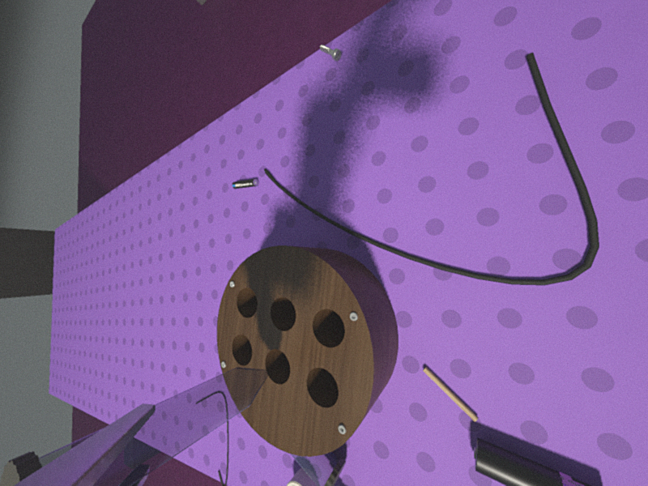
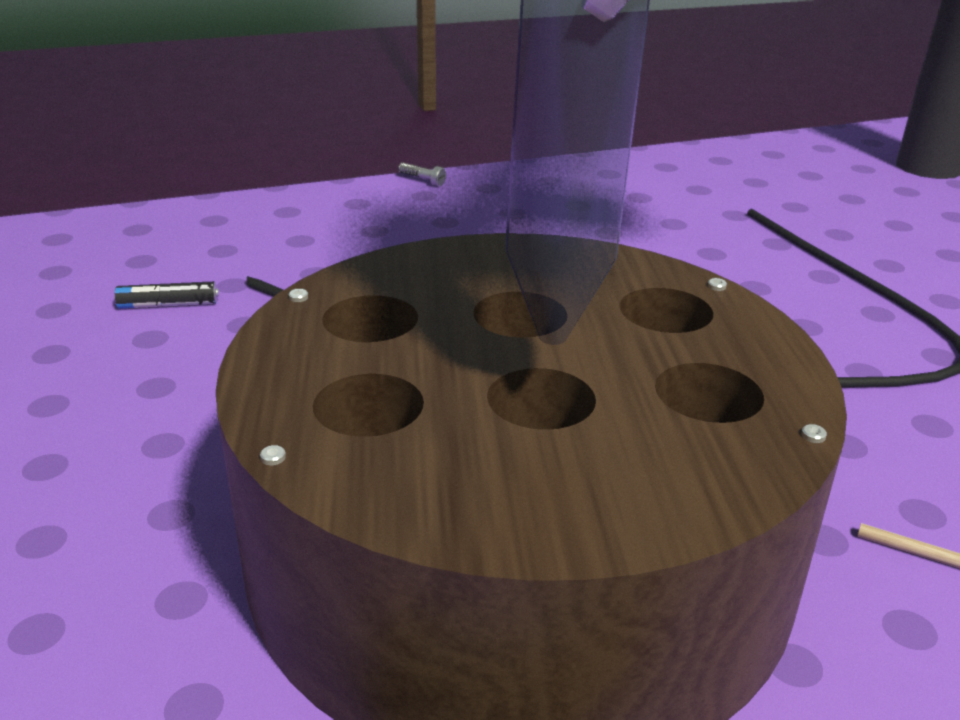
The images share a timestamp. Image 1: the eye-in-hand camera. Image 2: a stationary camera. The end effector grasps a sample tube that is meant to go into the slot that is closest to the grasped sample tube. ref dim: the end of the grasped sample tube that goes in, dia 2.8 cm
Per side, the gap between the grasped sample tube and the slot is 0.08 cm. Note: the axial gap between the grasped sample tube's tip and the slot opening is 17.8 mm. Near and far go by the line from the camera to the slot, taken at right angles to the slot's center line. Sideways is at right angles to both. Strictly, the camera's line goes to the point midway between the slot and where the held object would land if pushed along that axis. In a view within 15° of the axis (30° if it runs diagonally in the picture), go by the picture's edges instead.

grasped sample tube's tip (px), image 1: [264, 374]
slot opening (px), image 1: [277, 366]
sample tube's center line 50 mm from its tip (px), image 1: [209, 404]
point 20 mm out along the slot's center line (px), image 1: [260, 375]
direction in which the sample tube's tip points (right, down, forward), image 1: [0.49, 0.08, 0.87]
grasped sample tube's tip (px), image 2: [552, 338]
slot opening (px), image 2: [541, 397]
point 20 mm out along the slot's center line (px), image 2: [545, 333]
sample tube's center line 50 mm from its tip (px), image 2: [570, 153]
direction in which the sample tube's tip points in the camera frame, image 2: [-0.04, 0.86, 0.51]
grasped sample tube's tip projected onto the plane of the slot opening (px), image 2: [548, 394]
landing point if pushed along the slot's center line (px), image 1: [279, 365]

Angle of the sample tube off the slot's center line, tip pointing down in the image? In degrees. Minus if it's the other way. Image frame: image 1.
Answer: 0

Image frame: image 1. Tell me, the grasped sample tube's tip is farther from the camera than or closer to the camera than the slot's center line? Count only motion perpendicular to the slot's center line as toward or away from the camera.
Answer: closer

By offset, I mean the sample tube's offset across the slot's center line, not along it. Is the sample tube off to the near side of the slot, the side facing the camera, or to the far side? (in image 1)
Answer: near

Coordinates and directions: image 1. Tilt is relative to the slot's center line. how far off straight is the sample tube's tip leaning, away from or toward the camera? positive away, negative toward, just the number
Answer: +2°

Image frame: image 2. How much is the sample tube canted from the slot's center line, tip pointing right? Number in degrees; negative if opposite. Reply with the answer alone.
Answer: -1
